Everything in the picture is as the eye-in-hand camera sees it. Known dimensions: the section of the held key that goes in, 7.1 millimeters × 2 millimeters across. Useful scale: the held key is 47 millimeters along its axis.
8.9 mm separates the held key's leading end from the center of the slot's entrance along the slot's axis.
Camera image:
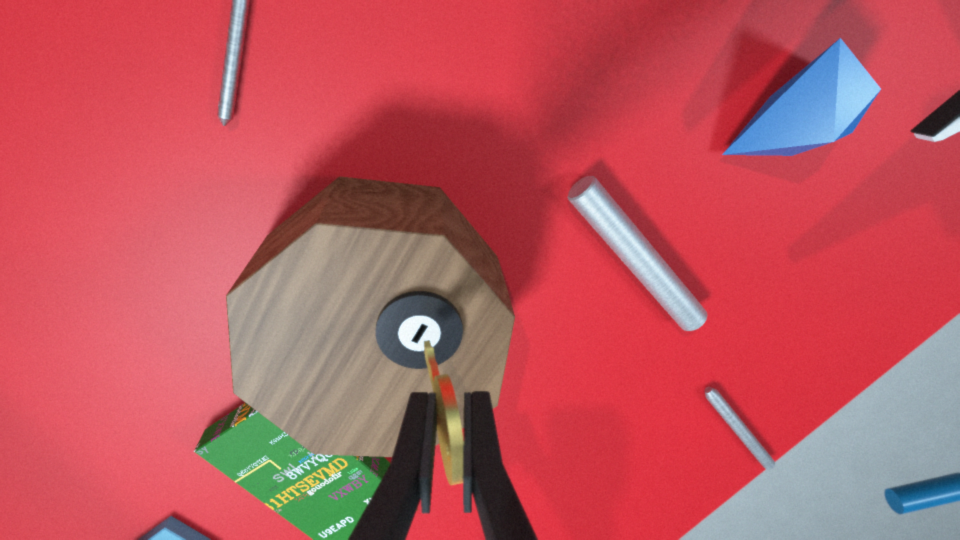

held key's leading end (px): (426, 343)
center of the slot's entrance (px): (419, 333)
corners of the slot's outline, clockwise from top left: (421, 323), (428, 325), (417, 343), (410, 341)
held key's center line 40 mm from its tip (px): (452, 445)
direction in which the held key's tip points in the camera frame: [-0.24, -0.49, 0.84]
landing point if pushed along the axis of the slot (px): (426, 327)
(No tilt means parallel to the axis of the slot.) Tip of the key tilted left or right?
Left
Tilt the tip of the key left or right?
Right
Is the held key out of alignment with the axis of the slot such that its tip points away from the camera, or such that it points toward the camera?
toward
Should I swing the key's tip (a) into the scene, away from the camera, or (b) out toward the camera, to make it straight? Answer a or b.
a
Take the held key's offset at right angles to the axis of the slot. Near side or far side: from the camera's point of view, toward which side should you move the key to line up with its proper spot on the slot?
Far side
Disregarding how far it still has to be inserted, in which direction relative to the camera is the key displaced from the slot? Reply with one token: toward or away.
toward
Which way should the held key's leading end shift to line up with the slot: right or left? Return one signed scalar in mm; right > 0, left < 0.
-2.2
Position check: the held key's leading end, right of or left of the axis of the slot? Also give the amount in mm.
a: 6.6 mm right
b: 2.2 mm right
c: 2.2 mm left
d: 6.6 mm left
b
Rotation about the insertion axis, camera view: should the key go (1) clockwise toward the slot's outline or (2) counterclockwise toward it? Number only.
1
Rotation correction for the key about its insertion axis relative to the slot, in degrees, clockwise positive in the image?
+31
